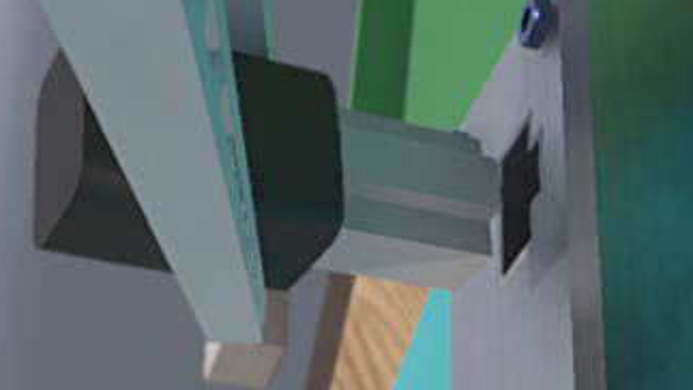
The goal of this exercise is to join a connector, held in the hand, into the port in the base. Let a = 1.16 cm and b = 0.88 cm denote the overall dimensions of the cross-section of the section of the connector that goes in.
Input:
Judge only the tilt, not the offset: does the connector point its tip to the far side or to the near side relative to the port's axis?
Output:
far side

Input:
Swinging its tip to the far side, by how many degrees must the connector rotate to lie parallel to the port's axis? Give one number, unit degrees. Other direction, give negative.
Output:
-12

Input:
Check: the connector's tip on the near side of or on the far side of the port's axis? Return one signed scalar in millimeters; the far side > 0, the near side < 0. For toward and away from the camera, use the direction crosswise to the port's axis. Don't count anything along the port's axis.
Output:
3

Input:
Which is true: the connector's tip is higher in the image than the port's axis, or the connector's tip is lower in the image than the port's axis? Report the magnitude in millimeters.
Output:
2 mm lower

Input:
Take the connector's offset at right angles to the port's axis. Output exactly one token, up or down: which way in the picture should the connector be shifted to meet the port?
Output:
up

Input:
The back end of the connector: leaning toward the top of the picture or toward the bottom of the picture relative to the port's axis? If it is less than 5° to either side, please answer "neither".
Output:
neither

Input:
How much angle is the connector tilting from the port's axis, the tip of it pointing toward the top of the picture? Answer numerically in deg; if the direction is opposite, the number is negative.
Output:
-1

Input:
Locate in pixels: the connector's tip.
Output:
(469, 215)

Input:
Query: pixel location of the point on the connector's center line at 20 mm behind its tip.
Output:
(253, 172)

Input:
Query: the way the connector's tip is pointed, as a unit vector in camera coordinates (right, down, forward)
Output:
[0.87, 0.15, 0.47]

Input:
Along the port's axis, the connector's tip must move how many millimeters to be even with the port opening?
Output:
3 mm

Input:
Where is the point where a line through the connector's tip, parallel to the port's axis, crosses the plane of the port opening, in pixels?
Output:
(502, 221)

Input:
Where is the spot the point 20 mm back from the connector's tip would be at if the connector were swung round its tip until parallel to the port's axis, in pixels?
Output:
(240, 174)
